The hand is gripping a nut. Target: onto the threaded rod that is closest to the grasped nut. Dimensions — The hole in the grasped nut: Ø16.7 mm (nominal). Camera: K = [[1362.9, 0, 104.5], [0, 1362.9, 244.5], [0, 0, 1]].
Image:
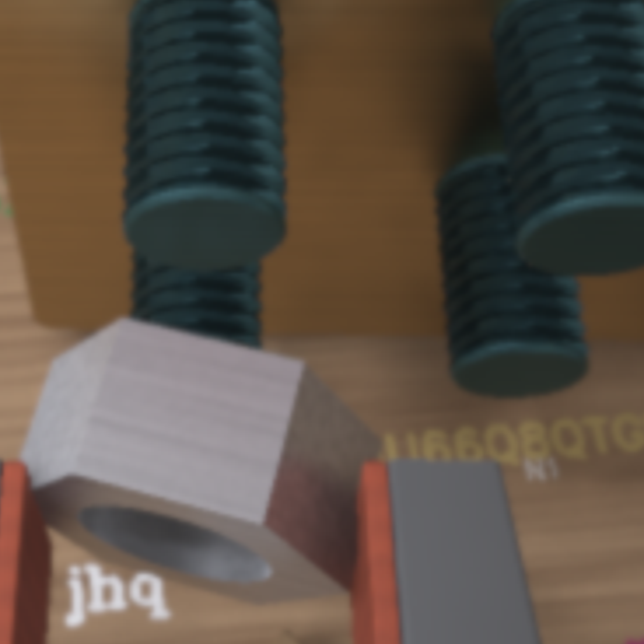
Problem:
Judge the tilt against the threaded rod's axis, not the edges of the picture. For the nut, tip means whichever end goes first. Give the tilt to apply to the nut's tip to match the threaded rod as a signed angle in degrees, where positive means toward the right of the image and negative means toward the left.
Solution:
-15°
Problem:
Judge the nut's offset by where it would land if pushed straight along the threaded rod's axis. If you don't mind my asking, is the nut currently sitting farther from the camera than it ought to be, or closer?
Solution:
closer
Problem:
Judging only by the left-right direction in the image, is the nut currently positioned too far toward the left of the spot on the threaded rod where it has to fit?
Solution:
No
